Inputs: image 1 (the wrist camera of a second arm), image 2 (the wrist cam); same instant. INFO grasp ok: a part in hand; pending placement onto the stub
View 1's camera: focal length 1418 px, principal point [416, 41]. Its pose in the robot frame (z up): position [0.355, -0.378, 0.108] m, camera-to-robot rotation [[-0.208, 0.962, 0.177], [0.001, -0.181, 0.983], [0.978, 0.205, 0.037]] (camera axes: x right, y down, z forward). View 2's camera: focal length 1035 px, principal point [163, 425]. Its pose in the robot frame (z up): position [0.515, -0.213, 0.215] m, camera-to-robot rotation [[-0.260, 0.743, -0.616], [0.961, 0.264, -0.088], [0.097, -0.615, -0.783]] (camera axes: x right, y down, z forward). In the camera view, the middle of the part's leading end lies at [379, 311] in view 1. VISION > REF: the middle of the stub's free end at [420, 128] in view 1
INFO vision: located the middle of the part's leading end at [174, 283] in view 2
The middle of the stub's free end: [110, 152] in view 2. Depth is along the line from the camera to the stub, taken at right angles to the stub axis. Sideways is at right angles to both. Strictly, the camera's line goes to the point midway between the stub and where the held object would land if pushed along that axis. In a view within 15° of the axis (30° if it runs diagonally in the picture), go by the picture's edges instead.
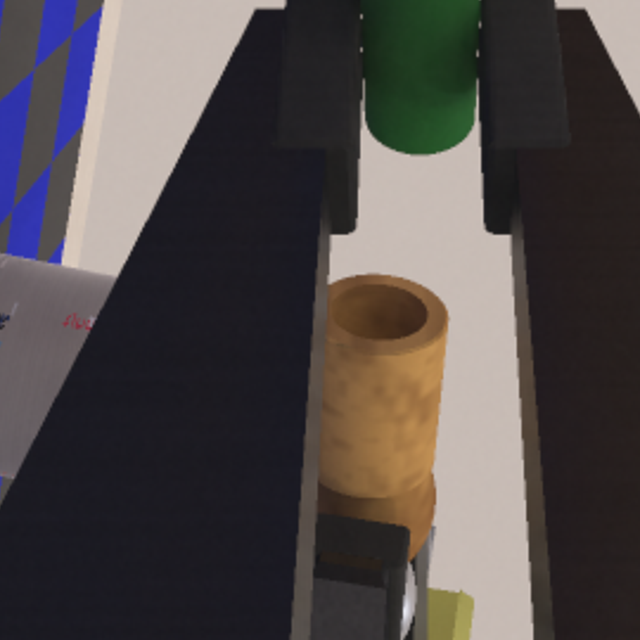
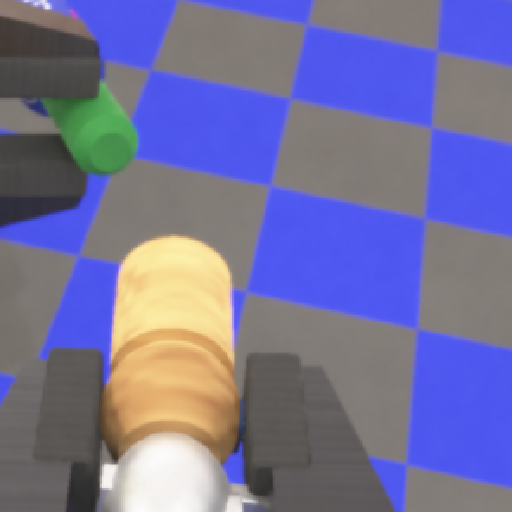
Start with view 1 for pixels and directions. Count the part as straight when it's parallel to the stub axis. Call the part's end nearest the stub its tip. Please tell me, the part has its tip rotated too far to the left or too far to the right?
Too far to the right.

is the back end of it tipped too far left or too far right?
left

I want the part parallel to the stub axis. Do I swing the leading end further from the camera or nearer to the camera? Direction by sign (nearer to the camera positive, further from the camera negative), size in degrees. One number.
20

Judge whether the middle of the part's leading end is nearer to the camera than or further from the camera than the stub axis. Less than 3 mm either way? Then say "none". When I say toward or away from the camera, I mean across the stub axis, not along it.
none
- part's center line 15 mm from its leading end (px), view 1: [370, 420]
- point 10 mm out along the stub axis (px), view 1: [419, 195]
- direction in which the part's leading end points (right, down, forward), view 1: [0.08, -0.91, -0.40]
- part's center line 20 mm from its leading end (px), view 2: [171, 379]
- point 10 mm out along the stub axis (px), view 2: [129, 183]
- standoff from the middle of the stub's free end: 30.3 mm
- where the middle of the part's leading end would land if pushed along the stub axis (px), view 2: [109, 178]
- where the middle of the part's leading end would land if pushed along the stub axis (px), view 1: [373, 124]

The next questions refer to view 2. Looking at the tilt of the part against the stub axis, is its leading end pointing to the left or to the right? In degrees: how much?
19° right
